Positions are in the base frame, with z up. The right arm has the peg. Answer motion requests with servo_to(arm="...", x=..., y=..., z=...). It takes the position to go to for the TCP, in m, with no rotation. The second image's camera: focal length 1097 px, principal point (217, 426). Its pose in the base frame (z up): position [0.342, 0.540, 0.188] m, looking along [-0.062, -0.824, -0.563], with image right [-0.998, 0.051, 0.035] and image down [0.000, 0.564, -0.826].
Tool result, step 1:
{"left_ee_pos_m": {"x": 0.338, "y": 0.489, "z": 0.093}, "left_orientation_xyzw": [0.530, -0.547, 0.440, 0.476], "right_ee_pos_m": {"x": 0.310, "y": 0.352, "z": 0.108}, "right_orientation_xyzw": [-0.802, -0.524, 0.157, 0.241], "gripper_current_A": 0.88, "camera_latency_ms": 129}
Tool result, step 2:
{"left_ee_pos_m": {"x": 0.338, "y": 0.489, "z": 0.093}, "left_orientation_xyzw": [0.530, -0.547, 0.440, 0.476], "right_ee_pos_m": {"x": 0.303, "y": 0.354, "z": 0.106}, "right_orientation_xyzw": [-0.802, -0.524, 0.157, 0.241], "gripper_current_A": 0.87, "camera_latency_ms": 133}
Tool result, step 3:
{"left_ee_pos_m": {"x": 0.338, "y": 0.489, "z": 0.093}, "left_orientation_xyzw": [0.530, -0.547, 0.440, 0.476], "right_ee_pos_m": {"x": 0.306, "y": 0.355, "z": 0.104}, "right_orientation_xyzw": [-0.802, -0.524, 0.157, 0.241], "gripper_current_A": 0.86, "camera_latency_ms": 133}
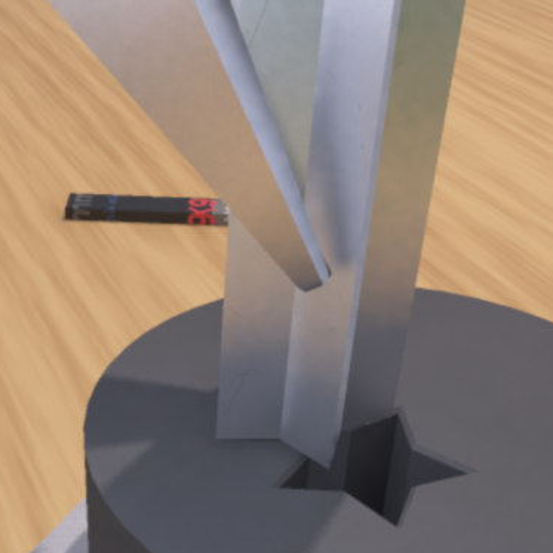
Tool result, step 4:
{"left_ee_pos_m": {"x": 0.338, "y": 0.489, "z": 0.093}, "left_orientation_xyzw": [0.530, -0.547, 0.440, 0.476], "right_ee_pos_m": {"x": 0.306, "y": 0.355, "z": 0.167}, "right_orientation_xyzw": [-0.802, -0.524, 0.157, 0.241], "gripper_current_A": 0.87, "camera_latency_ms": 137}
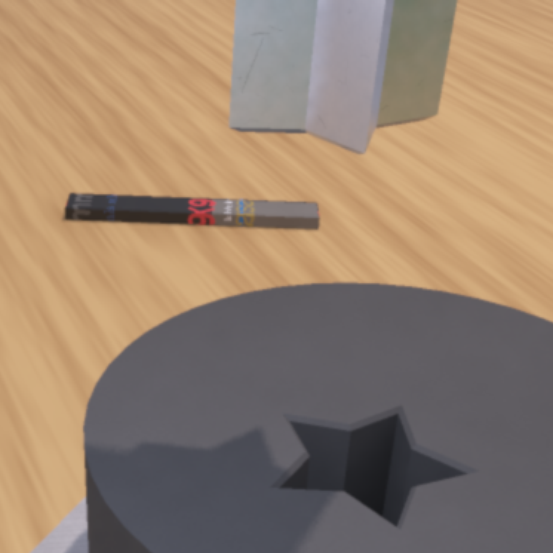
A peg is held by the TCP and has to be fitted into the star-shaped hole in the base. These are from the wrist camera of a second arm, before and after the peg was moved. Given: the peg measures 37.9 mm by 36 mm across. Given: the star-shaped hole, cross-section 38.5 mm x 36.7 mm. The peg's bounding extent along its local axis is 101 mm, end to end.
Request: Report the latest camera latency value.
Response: 137 ms

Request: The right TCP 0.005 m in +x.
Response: servo_to(arm="right", x=0.311, y=0.355, z=0.167)
